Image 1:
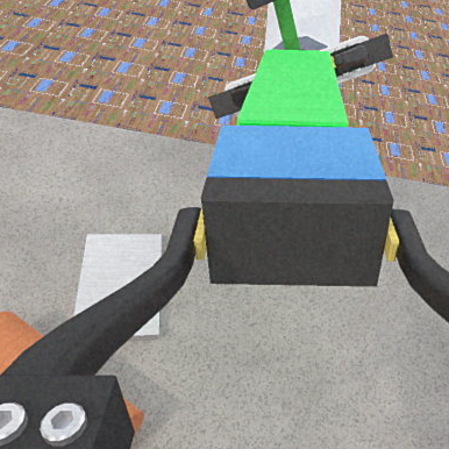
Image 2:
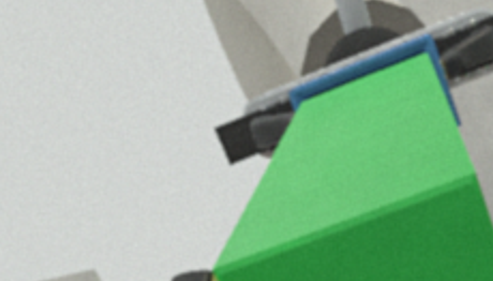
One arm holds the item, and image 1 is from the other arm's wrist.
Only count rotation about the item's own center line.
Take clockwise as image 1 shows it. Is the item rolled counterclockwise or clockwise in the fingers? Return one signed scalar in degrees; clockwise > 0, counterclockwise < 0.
20
